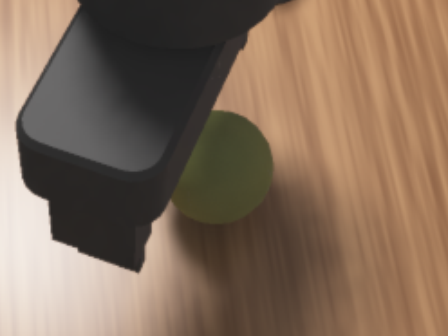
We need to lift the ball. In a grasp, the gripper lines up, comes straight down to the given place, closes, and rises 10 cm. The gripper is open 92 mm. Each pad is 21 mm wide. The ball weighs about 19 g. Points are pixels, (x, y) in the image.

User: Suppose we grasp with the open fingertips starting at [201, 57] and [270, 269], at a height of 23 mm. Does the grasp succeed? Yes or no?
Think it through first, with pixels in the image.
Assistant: Way in: clear.
The fingers overlap it by 16 mm from their tips.
Width at the pads: 37 mm
Once gripped, the pads press on it about 10° from head-on.
Weight: about 19 g
Center of mass: [216, 167], 6 mm horizontally from the middle of where it's gripped
The pads can hold that.
Answer: Yes
